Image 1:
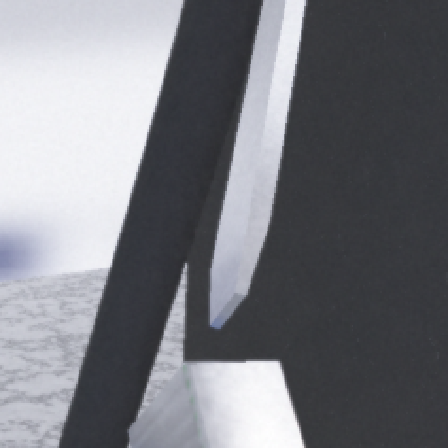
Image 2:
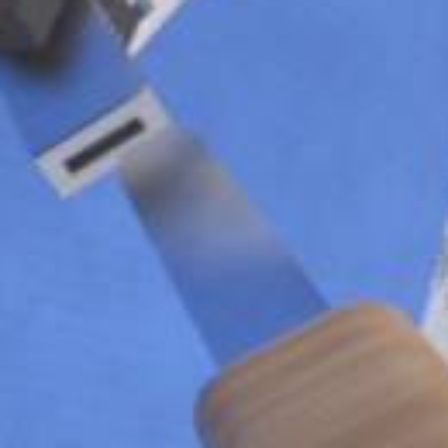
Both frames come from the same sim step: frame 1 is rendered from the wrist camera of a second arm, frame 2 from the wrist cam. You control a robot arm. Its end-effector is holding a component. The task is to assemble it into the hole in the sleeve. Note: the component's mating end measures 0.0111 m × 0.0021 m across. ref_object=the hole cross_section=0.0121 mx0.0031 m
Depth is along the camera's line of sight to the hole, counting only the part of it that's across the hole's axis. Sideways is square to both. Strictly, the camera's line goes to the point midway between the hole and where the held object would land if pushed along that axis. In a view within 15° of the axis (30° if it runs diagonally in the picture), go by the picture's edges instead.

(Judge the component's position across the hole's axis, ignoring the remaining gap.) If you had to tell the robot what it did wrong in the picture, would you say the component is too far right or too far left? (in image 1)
I'd say it's too far right.
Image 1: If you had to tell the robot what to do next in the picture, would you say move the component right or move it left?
I'd say move it left.
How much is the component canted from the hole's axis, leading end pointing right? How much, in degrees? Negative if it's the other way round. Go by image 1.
-20
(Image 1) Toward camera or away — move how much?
3.6 mm away from the camera.
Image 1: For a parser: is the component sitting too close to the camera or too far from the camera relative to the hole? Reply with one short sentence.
It is too close to the camera.
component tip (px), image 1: (227, 311)
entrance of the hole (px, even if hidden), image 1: (196, 396)
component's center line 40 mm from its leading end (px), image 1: (276, 37)
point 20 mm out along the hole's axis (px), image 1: (158, 236)
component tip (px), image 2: (146, 141)
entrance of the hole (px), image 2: (104, 145)
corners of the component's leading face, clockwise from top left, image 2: (120, 153), (169, 124), (173, 130), (124, 159)
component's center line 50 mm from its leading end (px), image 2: (240, 287)
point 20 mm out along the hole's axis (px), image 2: (152, 236)
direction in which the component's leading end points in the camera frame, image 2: [0.00, -0.35, 0.94]
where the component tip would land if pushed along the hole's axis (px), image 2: (129, 111)
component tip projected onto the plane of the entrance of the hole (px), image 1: (244, 375)
